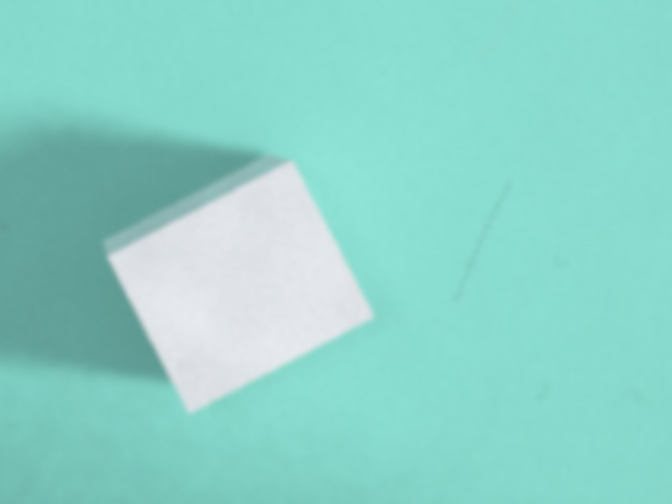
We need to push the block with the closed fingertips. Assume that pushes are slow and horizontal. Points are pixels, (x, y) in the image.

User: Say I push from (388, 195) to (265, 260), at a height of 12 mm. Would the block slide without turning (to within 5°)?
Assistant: Yes
